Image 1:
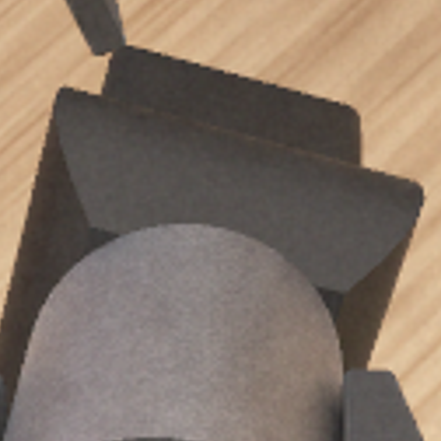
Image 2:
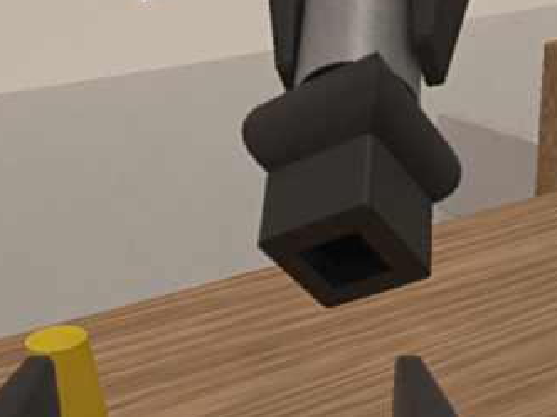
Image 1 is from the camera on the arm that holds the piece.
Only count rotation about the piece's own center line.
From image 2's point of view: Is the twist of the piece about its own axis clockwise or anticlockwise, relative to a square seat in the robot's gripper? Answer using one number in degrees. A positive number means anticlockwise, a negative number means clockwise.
16
